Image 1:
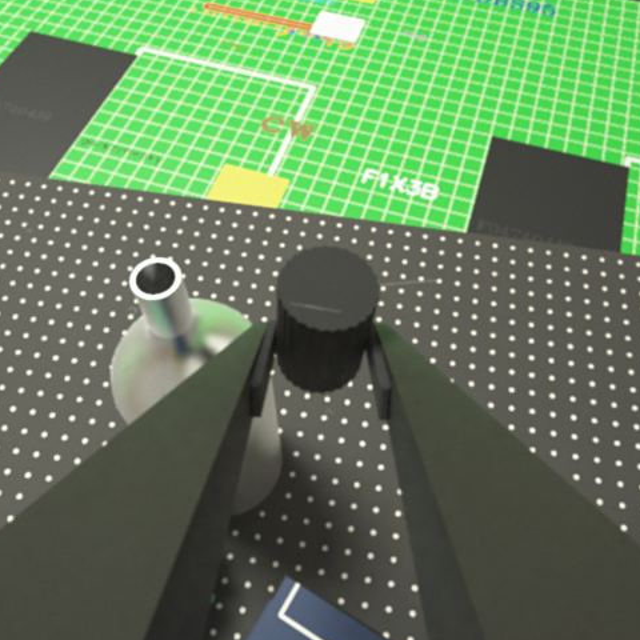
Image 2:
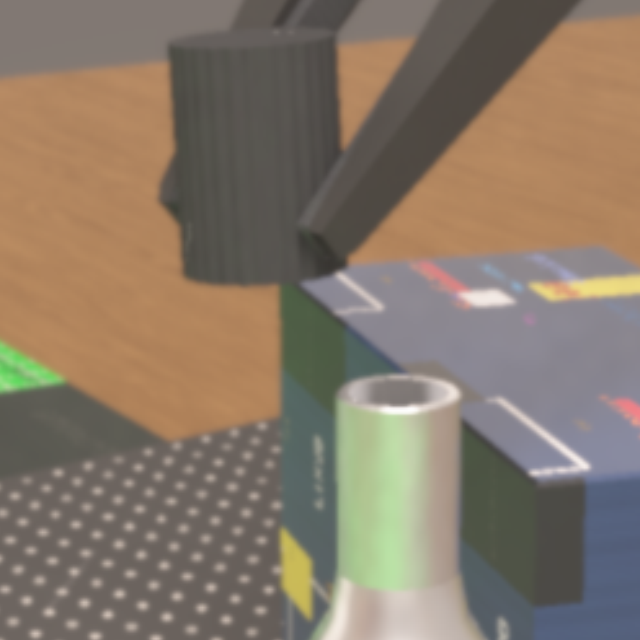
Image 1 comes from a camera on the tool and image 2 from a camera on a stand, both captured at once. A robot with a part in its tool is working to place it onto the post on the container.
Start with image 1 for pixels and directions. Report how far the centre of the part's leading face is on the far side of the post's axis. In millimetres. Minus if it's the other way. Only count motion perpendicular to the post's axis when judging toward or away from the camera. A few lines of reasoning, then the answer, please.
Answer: Image 1: leading end at (319, 354), post at (155, 278)
Image 2: leading end at (265, 269), post at (398, 392)
Let g be the gap along the axis, d the offset away from image 1's camera, and s the offset to the right in image 1
s ≈ 29.6 mm
In image 1 it looks -24.5 mm out along the axis: 0.61 g + 0.78 d - 0.14 s = -24.5
In image 2 it looks 12.5 mm out along the axis: 0.96 g - 0.25 d + 0.13 s = 12.5
Solving: g = 1.8 mm, d = -27.5 mm
Final answer: -27.5
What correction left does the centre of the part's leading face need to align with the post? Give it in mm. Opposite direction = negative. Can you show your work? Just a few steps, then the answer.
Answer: Leading end at (319, 354), post at (155, 278)
Gap along the axis ≈ 2.0 mm
Pushed straight on, it lands at (319, 359)
Its miss has a component of 142.6 px right
Scale that way ≈ 4.82 px/mm
Offset = 142.6 / 4.82 = 29.6 mm
Final answer: 29.6
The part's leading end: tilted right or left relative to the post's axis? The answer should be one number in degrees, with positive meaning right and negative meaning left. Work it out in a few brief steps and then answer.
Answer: Leading end at (319, 354)
20 mm back along its center line: (326, 299)
If it were straight, that would be at (319, 299)
The difference has a component of 6.8 px right
At about 5.79 px/mm, that's 6.8 / 5.79 = 1.2 mm
Its back end leans asin(1.2 / 20) = 3° that way, so its leading end points left
Final answer: -3
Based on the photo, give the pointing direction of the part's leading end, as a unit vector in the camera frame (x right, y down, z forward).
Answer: [-0.07, 0.50, 0.86]
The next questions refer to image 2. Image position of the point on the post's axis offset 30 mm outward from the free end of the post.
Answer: (398, 57)
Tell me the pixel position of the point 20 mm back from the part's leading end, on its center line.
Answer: (254, 75)
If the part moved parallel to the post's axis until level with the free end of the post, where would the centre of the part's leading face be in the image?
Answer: (265, 289)
